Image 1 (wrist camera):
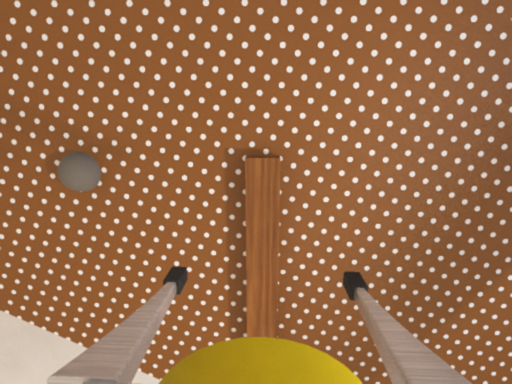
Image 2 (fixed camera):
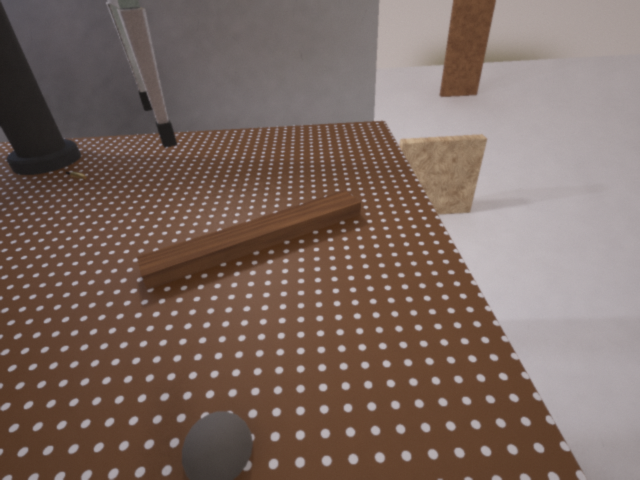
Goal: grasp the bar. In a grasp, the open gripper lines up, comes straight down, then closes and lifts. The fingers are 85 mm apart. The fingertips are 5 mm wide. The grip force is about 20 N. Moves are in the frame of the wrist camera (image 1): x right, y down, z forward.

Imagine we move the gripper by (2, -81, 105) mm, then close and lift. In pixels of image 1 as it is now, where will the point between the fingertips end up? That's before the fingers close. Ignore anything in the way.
(263, 153)

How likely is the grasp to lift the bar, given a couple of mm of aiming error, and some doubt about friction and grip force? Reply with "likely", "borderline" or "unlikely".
borderline

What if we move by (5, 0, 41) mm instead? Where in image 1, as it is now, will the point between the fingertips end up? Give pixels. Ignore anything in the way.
(269, 258)

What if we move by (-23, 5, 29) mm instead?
(227, 270)

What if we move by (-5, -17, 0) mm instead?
(255, 244)

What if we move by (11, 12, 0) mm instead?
(284, 297)

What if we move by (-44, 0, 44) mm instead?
(199, 257)

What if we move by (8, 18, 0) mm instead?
(278, 308)

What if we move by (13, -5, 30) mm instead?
(282, 255)

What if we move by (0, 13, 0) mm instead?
(264, 300)
